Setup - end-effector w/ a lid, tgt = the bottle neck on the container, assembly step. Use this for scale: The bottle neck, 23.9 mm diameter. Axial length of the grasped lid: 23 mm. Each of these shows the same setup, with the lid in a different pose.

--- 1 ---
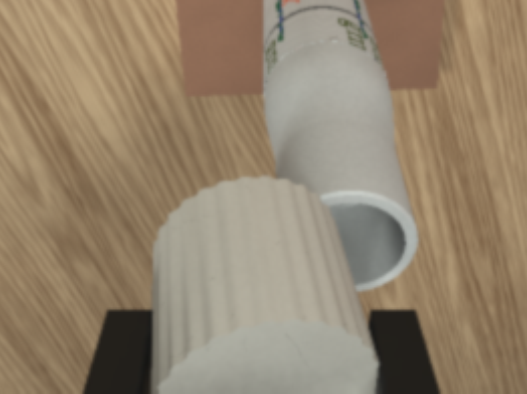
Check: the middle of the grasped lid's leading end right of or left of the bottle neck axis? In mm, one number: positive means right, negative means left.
-17.0

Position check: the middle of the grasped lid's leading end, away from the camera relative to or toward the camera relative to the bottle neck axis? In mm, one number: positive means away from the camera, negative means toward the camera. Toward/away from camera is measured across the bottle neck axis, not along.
-3.7

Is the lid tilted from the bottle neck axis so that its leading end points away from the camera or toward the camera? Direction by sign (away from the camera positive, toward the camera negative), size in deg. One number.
-0.6

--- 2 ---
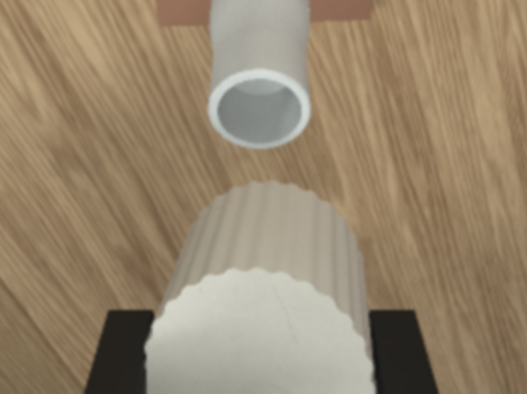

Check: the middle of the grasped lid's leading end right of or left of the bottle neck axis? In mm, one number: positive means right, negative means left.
2.2

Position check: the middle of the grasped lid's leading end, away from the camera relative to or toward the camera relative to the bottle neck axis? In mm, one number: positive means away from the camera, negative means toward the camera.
-5.2

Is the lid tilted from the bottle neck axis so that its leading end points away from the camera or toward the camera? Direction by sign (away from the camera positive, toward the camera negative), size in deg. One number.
21.8

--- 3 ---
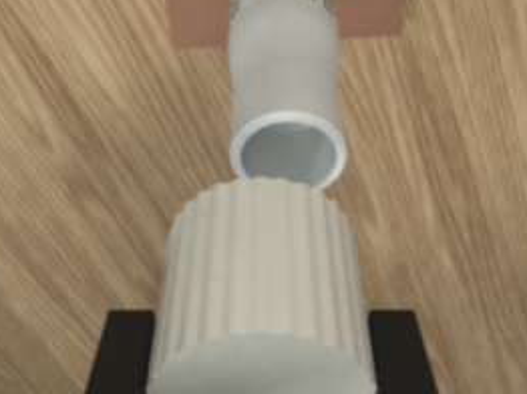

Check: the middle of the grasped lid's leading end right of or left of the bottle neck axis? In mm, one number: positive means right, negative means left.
-5.2

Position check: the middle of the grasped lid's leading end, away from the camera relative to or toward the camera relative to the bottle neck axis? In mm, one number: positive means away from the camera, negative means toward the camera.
-6.3

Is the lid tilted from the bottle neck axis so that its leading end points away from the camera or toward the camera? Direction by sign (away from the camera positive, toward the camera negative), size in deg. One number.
0.0

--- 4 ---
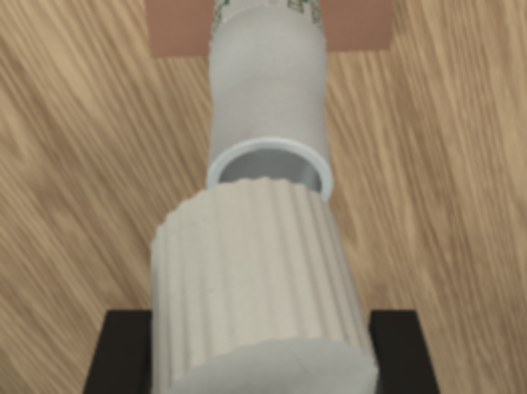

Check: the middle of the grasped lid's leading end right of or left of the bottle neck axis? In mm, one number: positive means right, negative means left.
-4.2

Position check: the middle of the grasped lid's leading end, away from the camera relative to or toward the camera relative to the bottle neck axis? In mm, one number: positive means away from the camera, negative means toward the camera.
-4.1

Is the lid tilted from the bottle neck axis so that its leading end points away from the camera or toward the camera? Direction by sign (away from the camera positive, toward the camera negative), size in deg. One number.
-2.9

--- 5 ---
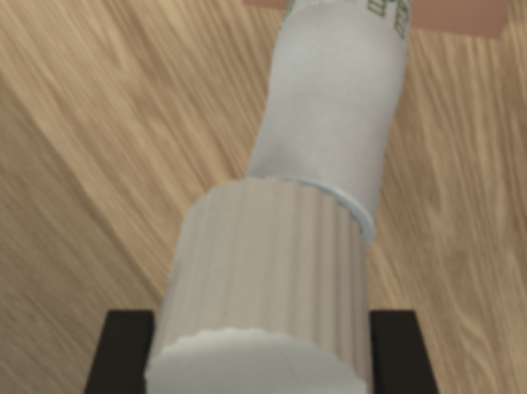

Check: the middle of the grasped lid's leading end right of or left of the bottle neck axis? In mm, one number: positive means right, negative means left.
-4.3

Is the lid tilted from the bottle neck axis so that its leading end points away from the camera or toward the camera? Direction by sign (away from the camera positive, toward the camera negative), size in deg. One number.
11.1
